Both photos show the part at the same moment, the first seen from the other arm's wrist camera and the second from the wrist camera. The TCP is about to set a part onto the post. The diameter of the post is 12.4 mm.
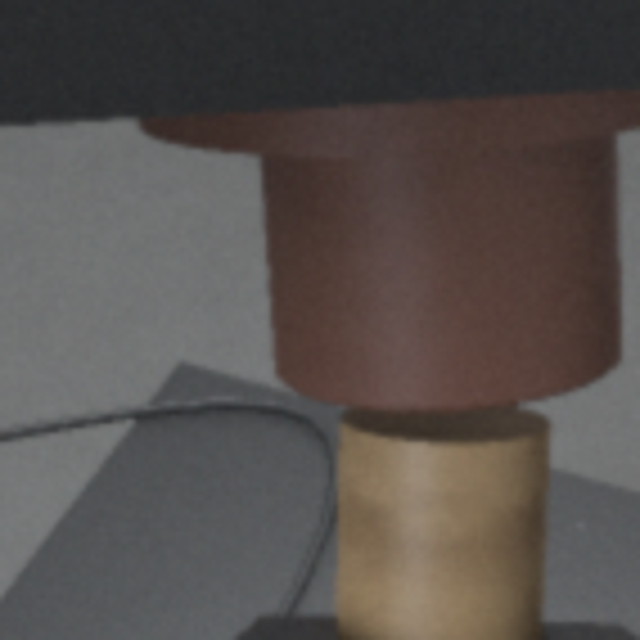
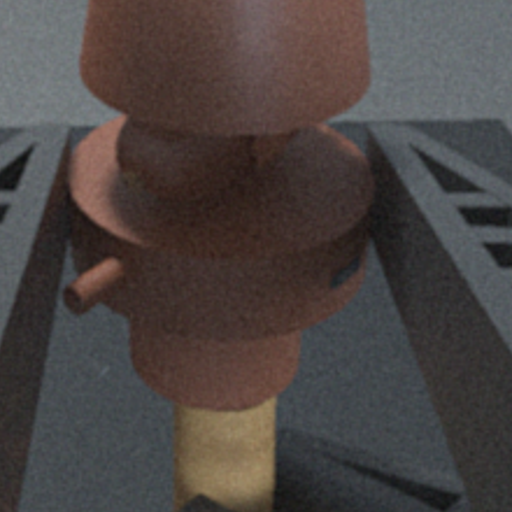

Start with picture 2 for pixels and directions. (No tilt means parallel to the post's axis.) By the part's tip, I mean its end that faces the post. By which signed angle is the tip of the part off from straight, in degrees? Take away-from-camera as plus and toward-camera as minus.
+6°
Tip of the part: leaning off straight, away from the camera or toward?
Away
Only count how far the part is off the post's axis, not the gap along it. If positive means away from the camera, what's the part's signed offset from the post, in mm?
+1 mm
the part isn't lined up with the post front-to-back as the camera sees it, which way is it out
back, away from the camera
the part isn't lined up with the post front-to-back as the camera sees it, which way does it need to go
forward, toward the camera
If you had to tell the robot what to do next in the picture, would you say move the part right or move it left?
I'd say move it right.
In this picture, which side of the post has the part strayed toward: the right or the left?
It has strayed toward the left.
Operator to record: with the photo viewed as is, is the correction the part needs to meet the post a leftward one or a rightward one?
Rightward
